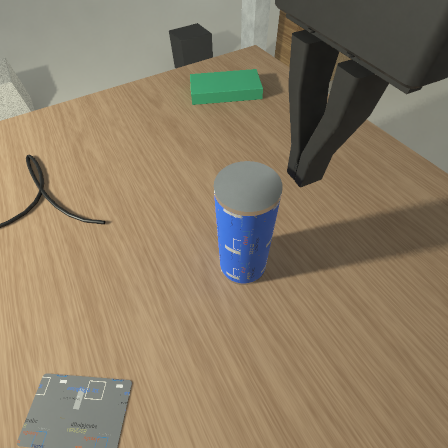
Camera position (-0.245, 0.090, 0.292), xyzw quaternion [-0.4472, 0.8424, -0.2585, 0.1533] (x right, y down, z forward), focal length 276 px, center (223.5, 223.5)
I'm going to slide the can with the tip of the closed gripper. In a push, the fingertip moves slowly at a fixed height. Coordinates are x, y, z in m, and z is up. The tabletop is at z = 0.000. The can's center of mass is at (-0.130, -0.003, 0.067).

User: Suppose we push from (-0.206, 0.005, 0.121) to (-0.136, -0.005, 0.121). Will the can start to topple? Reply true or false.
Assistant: true
